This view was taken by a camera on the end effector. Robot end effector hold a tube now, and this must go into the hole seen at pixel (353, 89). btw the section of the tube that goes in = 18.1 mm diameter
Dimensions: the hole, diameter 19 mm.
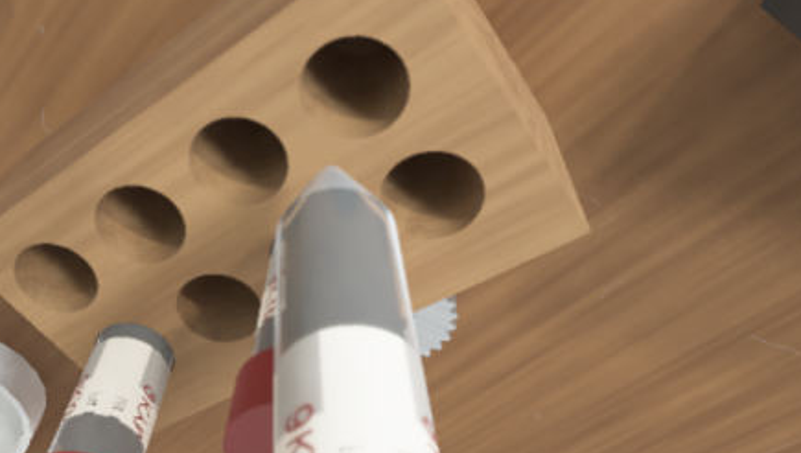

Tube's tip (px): (330, 177)
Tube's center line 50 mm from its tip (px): (351, 412)
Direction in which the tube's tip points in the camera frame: [0.05, -0.64, 0.77]
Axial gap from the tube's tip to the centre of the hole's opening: 11.8 mm
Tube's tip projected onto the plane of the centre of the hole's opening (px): (333, 144)
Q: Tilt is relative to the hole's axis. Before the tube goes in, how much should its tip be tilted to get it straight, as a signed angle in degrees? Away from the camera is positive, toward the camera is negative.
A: +4°
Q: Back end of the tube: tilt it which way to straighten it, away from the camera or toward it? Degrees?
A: Toward the camera, 4°
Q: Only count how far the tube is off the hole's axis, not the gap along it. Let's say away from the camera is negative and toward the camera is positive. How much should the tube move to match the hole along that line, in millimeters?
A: +10.8 mm
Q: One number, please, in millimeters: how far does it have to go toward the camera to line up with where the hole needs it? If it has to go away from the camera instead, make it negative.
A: +10.8 mm
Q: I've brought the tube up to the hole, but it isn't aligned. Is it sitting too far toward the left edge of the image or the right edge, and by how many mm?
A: The left edge, 2.6 mm
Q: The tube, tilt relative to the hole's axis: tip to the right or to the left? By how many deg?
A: Left, 6 degrees
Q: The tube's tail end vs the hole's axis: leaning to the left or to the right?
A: Right
